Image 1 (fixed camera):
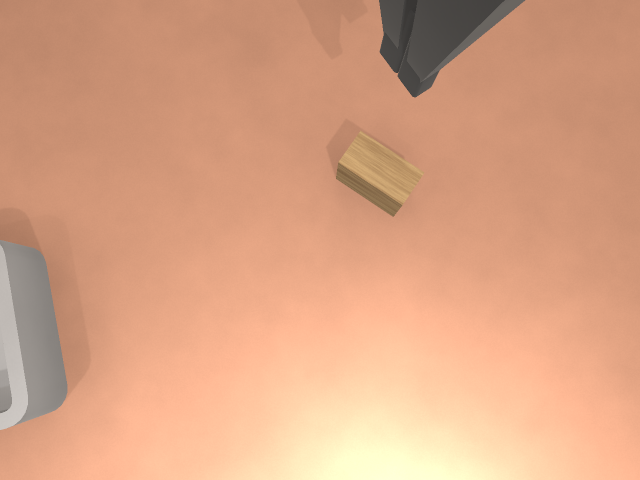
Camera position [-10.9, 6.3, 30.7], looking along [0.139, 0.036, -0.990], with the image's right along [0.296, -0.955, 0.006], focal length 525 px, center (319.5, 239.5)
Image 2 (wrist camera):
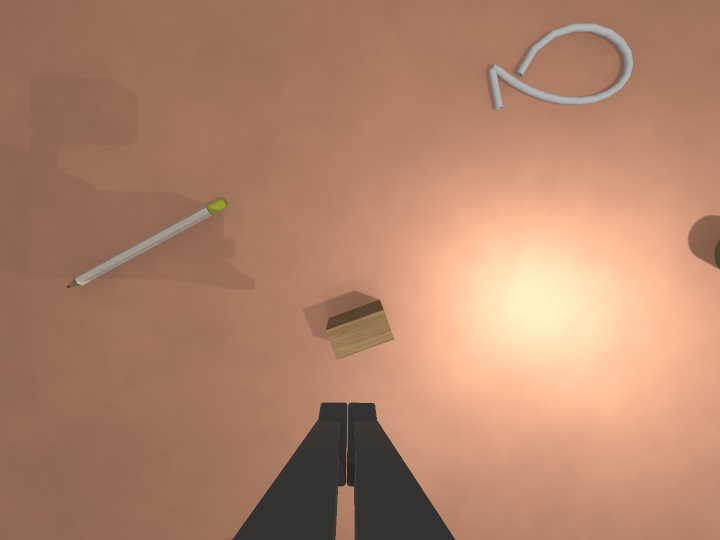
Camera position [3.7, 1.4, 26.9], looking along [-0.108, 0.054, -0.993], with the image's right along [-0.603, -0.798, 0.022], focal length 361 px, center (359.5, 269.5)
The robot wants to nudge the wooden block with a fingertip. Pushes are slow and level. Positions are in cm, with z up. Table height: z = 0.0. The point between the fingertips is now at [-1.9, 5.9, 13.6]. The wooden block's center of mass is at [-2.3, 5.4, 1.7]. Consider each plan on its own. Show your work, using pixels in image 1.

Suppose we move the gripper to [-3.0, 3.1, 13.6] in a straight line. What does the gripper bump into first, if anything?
Path of the gripper's tip: [405, 68] to [476, 122]
Height above the table: 13.6 cm to 13.6 cm
Nothing is in the way.
Answer: Nothing

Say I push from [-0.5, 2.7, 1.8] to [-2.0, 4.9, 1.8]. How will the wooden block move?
Center of mass: [377, 175]
Path: [431, 158] to [388, 171]
The line of the push goes through the center of mass.
The fingertip meets that side 38° from head-on, so it slides along it, and the force ends up left of the center of mass.
That turns it clockwise.
Answer: It slides, and turns clockwise by about 20° (seen from above).

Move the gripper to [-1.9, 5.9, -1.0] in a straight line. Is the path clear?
Path of the gripper's tip: [405, 68] to [366, 178]
Height above the table: 13.6 cm to -1.0 cm
After 10.3 cm, a finger hits the wooden block at [367, 139].
Answer: No

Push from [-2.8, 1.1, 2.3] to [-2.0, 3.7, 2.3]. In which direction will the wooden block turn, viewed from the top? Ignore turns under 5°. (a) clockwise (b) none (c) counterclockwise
Center of mass: [377, 175]
Path: [450, 202] to [409, 175]
Looking along the push, its line passes 0.8 cm right of the center of mass.
Pushing on the right turns it counterclockwise.
Answer: c

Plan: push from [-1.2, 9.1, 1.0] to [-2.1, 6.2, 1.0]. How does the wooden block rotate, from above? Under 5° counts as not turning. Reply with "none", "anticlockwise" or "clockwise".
Center of mass: [377, 175]
Path: [320, 142] to [364, 170]
The line of the push goes through the center of mass.
That leaves almost no lever to turn it.
Answer: none
